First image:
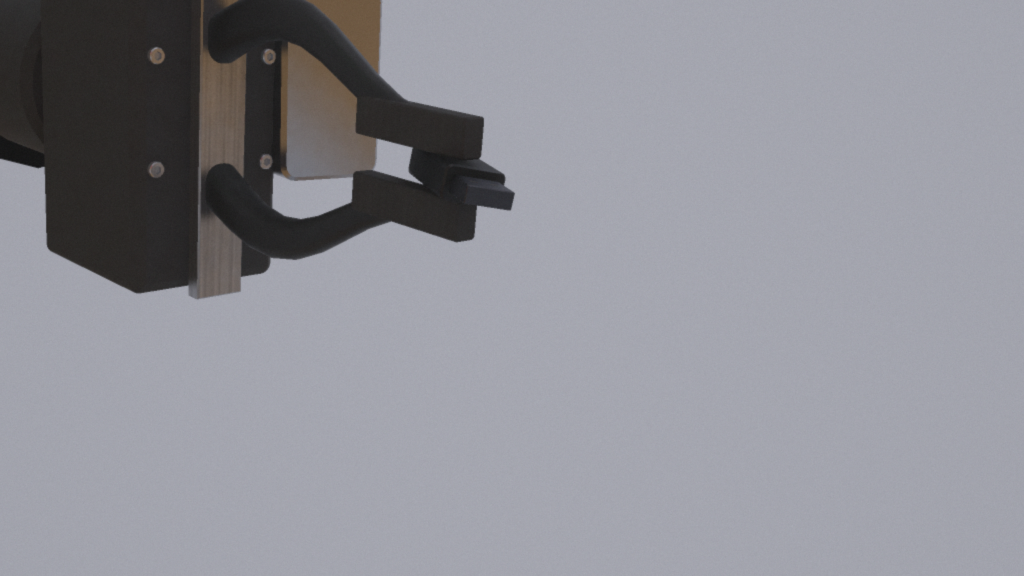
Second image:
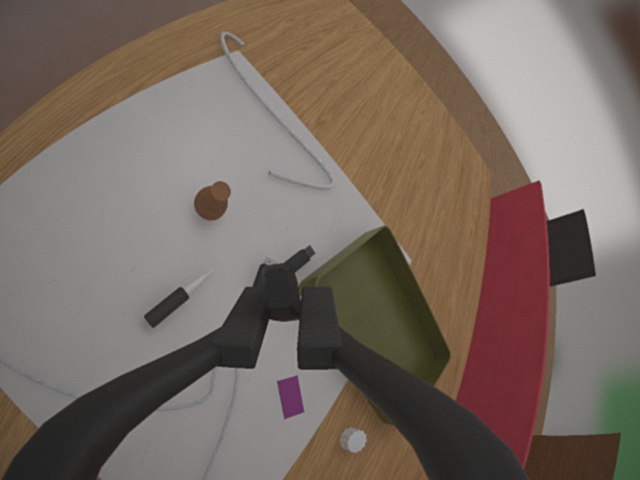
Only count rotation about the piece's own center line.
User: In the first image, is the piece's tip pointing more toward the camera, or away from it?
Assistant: toward
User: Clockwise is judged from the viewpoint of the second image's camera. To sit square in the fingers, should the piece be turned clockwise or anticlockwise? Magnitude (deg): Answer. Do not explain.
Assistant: clockwise, 8 deg
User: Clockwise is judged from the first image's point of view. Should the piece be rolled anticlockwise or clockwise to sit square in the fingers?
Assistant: anticlockwise
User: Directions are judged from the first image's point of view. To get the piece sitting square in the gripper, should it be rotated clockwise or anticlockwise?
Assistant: anticlockwise
